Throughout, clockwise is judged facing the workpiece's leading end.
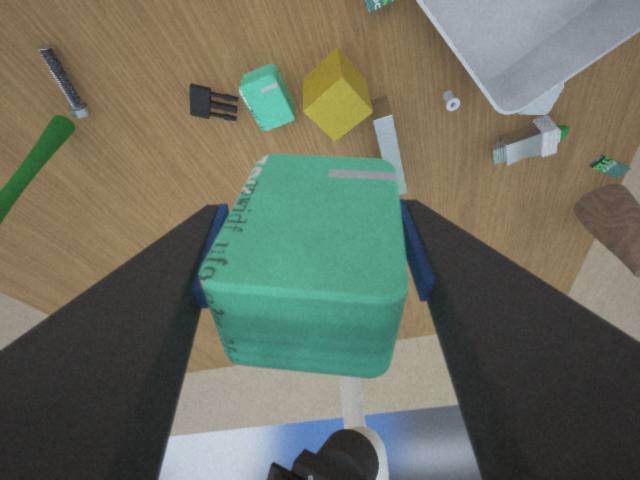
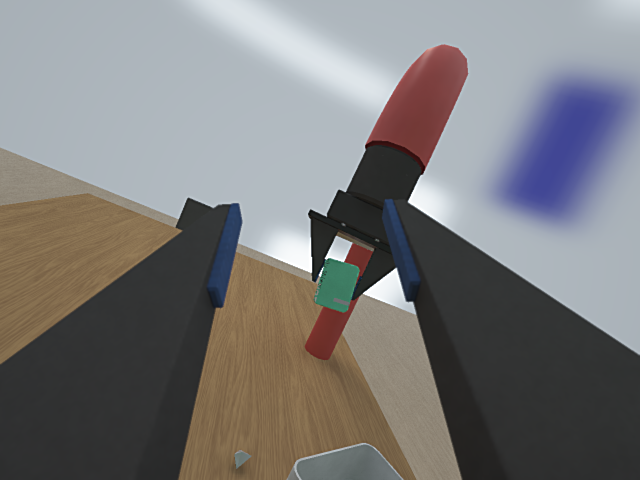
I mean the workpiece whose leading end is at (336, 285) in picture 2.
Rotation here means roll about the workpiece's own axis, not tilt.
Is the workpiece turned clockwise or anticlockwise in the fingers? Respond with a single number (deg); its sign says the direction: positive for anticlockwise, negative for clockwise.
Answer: 8

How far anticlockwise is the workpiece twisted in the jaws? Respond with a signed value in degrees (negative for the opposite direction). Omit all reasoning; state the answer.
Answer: 8

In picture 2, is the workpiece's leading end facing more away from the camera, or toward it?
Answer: Toward
